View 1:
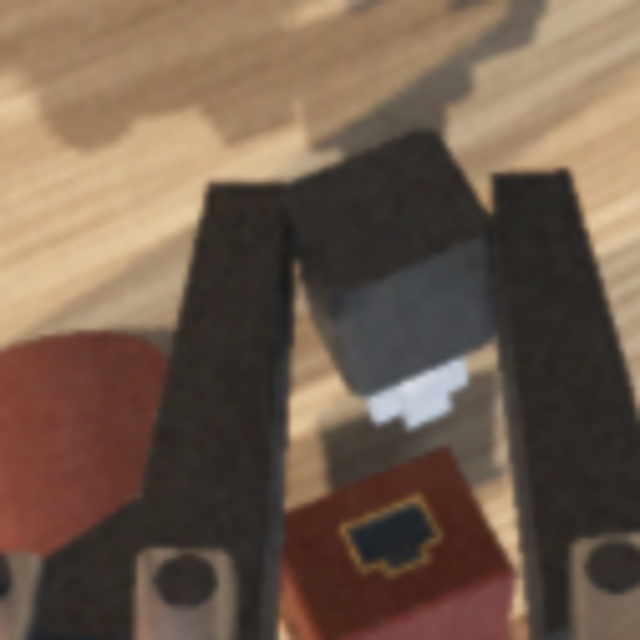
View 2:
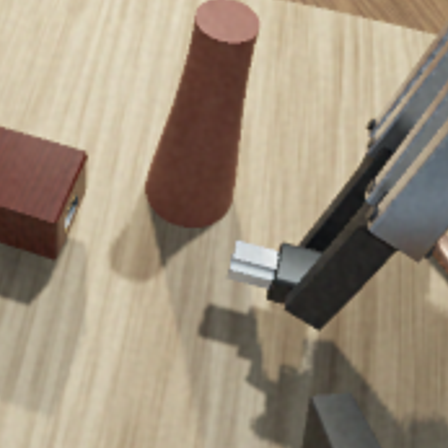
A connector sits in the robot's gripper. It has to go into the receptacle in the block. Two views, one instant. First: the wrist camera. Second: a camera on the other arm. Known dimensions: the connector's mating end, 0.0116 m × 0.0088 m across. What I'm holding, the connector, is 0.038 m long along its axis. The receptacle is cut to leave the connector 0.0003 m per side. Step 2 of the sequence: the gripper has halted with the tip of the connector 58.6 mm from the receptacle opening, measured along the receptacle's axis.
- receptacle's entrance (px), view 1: [391, 533]
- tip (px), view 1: [409, 383]
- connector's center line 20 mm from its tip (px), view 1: [397, 300]
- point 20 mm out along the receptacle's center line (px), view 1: [387, 483]
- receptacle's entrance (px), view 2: [71, 212]
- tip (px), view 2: [231, 259]
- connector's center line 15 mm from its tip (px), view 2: [273, 270]
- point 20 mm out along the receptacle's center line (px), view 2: [125, 228]
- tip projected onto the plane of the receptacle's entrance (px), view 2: [69, 209]
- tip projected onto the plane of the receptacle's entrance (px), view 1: [417, 554]
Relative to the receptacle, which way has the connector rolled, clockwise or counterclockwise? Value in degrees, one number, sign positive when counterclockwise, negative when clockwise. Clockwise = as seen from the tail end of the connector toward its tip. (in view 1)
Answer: 0
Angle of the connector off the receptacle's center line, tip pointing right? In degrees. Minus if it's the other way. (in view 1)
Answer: 3
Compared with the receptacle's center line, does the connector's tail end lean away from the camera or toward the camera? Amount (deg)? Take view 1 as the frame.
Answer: 1° toward
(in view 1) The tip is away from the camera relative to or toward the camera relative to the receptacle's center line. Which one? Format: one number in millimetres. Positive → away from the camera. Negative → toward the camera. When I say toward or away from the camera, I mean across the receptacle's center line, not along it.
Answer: -3.9
